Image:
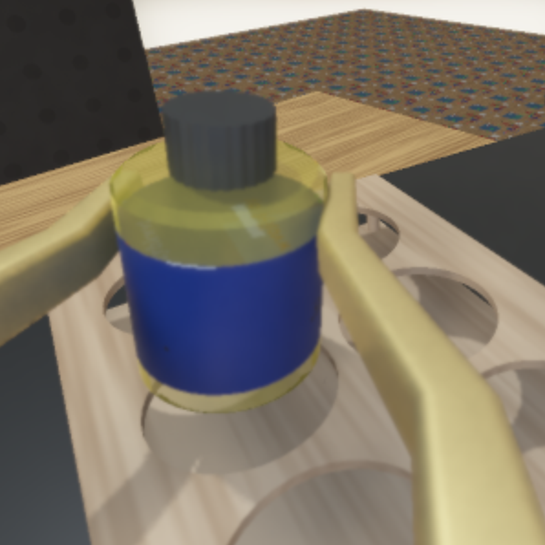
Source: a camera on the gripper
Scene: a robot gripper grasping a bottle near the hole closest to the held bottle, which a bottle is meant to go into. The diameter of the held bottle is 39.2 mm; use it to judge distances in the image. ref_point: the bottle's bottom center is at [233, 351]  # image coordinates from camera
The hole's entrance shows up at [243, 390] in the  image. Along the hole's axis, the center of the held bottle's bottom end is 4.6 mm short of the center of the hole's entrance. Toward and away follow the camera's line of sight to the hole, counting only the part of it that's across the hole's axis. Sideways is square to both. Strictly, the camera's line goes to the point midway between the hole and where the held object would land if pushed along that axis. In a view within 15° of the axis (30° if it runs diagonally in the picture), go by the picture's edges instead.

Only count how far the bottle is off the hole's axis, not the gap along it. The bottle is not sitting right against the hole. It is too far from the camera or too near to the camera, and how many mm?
Too far from the camera, by 8.1 mm.
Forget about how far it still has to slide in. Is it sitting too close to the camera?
No
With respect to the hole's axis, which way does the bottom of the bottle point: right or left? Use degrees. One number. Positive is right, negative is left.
-6
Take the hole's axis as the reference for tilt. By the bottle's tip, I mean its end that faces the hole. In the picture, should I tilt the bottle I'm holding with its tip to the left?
No
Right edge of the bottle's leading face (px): [309, 337]
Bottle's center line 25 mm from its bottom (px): [228, 261]
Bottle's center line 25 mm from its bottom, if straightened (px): [214, 261]
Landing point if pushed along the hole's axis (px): [237, 366]
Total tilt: 7 deg
